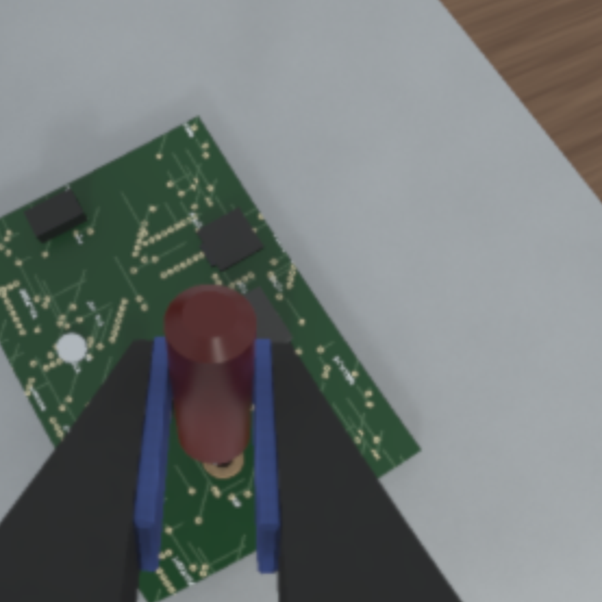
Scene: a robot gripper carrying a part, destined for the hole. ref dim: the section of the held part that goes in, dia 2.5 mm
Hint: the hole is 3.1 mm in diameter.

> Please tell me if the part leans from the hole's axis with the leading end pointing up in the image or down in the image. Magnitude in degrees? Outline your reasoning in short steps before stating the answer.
Leading end at (215, 464)
50 mm back along its center line: (210, 315)
If it were straight, that would be at (193, 469)
The difference has a component of 156.8 px up in the image
At about 9.49 px/mm, that's 156.8 / 9.49 = 16.5 mm
Its tail end leans asin(16.5 / 50) = 19° that way, so its leading end points down in the image
Answer: down, 19 deg

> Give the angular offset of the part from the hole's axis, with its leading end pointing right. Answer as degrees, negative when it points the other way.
-1
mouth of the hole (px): (222, 458)
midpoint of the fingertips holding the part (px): (212, 362)

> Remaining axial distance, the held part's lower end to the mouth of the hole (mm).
Unclear from nearly end-on: roughly 5 to 21 mm. A look from the side would help.
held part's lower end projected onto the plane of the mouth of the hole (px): (217, 464)
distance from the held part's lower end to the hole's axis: 1.2 mm
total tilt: 19 deg
